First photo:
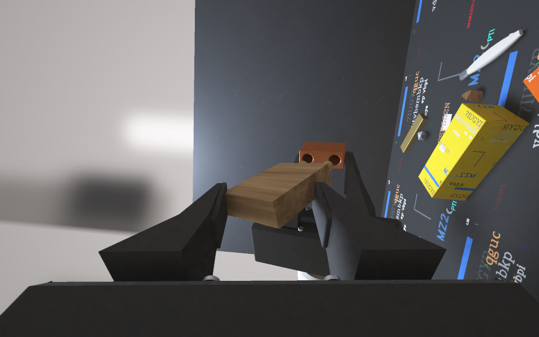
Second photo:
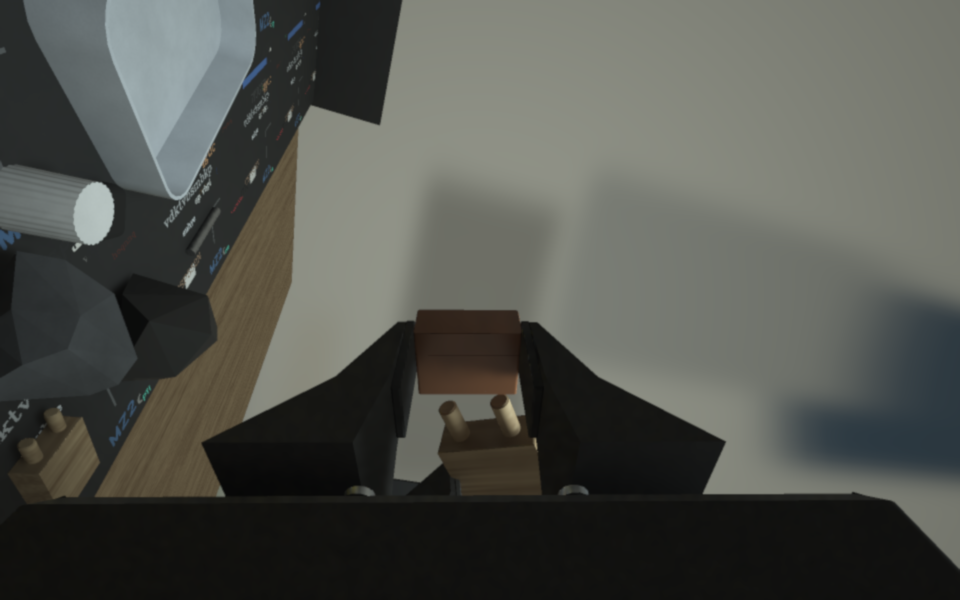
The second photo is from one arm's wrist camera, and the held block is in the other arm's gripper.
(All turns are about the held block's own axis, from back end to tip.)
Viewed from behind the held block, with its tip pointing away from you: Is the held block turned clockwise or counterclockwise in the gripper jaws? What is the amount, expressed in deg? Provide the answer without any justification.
counterclockwise, 14°
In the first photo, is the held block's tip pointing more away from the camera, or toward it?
away
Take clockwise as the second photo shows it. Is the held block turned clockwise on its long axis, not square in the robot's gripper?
yes
